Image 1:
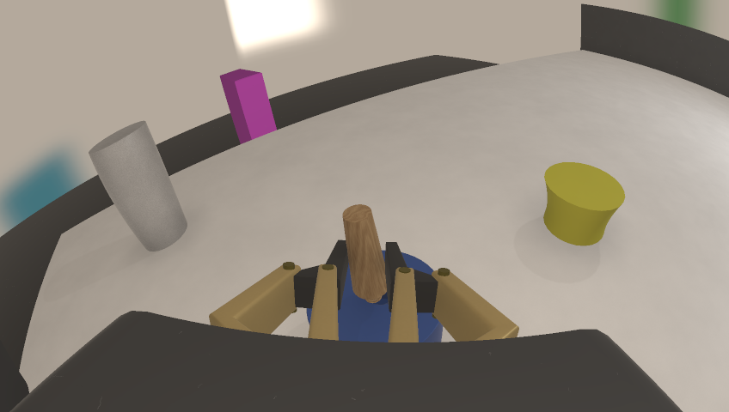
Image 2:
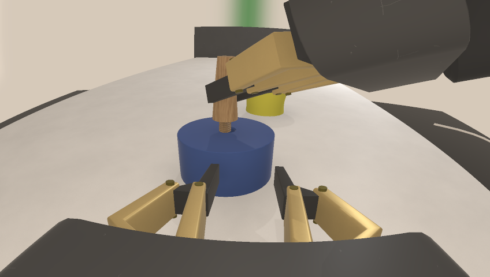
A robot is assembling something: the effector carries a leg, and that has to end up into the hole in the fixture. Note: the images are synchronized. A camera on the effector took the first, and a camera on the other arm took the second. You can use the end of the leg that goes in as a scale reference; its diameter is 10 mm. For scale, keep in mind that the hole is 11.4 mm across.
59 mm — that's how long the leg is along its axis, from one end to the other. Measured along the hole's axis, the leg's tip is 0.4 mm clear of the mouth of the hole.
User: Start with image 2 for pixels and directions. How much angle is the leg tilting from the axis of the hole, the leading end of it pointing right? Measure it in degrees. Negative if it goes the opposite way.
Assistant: 0
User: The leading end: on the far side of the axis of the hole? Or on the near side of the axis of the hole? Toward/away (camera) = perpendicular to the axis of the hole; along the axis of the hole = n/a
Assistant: Near side
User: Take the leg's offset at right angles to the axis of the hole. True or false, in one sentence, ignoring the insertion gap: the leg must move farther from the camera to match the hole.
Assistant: True, it must move farther from the camera.
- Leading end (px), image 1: (373, 296)
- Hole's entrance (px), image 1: (381, 295)
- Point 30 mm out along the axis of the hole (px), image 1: (374, 258)
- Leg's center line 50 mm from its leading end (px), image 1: (359, 228)
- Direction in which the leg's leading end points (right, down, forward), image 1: [0.14, 0.81, 0.57]
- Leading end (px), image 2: (225, 130)
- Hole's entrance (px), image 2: (227, 129)
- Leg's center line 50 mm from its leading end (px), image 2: (225, 67)
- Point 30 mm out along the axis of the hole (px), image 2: (228, 93)
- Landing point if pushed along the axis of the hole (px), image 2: (225, 131)
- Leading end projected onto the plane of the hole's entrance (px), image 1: (373, 297)
